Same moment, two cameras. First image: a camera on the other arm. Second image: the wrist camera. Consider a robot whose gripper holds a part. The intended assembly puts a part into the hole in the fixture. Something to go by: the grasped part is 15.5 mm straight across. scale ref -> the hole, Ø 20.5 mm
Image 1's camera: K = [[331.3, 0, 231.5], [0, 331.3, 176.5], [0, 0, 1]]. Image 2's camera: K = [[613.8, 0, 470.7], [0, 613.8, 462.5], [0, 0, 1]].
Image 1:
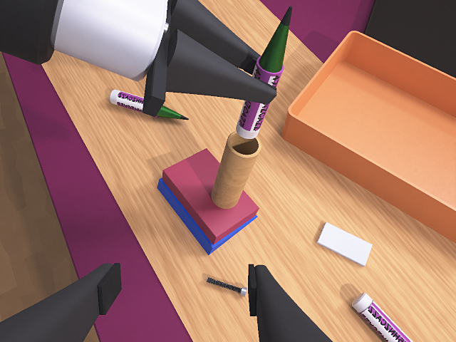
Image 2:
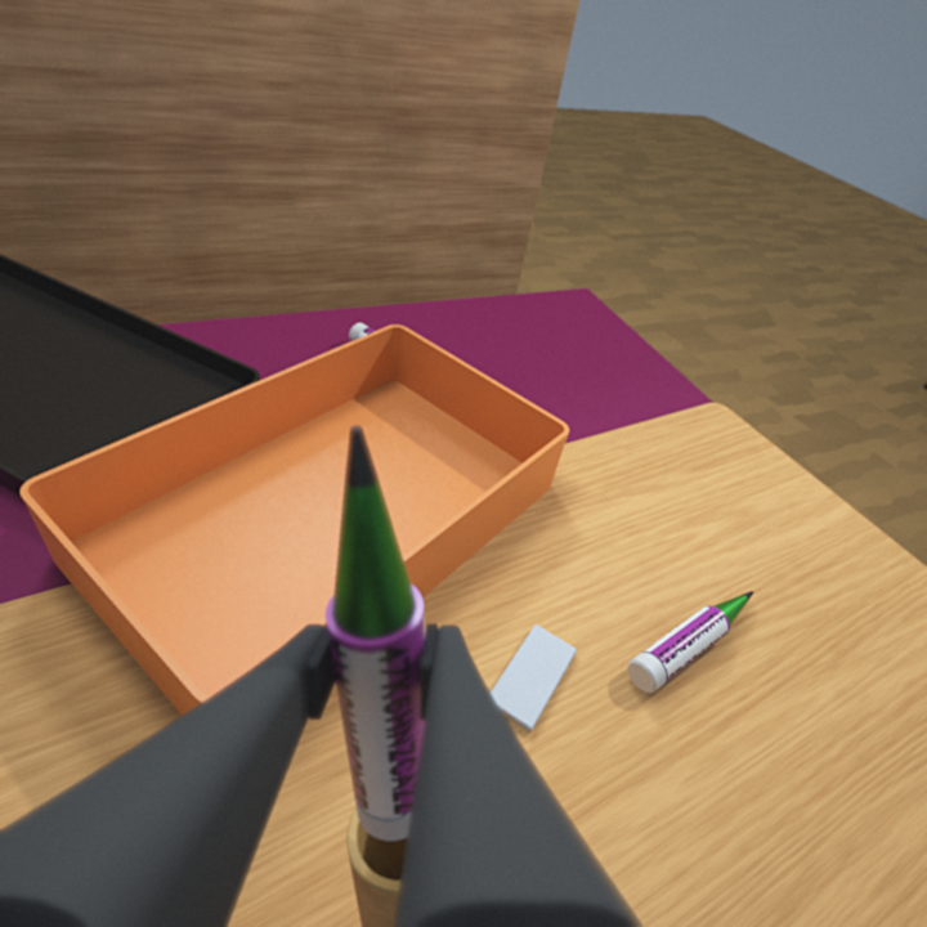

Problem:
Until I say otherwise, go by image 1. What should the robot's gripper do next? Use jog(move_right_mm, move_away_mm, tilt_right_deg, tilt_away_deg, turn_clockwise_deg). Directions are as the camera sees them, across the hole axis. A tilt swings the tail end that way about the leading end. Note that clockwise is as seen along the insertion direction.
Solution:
jog(1.4, -0.8, 0, 0, 0)
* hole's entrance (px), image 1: [244, 143]
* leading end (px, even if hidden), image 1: [246, 131]
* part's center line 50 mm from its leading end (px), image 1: [267, 71]
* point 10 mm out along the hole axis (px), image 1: [247, 133]
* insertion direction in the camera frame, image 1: [-0.20, 0.55, 0.81]
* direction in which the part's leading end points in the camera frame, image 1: [-0.20, 0.55, 0.81]
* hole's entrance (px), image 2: [404, 828]
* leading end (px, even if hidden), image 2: [394, 804]
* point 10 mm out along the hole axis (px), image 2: [401, 802]
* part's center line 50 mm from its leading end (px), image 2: [377, 630]
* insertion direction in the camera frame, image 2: [-0.01, 0.86, 0.52]
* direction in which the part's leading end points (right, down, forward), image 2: [-0.01, 0.86, 0.52]
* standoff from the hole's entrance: 1.13 cm
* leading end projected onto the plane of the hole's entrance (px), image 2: [397, 833]
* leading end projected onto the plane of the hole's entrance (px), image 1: [242, 141]

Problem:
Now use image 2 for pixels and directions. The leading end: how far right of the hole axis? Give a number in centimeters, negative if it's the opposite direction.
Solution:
-0.15

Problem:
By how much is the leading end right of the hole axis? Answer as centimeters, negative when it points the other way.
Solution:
-0.15
